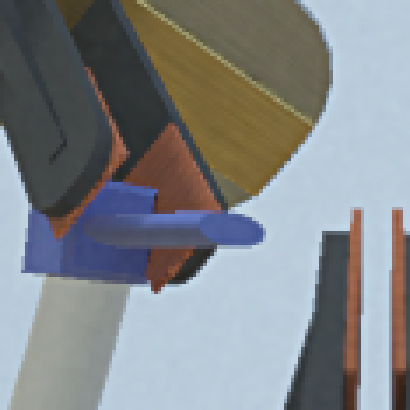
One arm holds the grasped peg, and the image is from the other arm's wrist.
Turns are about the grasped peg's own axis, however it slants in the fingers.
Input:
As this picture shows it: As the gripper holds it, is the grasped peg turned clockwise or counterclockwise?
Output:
Counterclockwise
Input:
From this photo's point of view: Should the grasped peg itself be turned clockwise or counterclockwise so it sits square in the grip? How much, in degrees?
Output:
Clockwise, 20°
